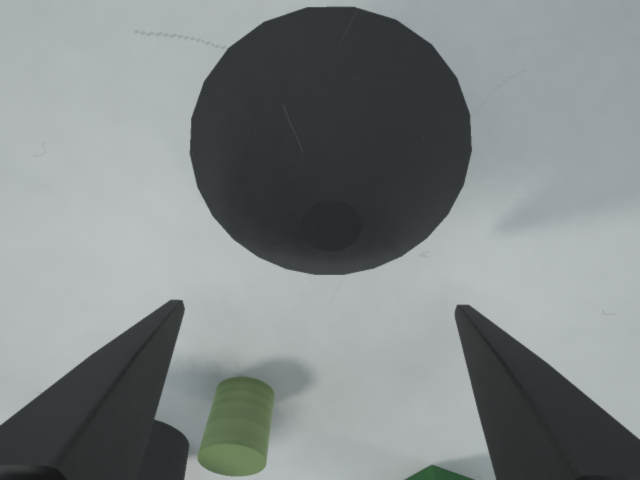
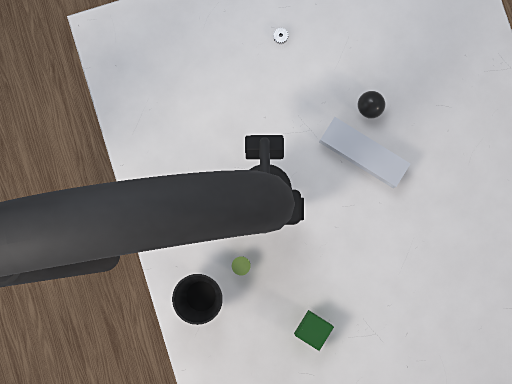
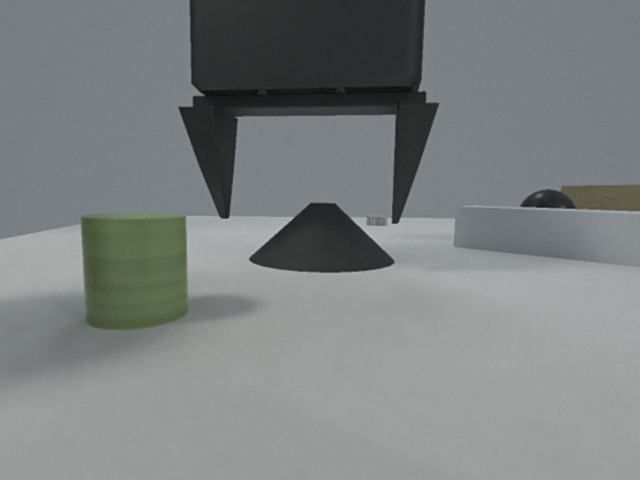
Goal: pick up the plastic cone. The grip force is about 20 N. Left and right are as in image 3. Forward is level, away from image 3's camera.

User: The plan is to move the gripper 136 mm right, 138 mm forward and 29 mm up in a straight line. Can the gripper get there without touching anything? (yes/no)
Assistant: yes
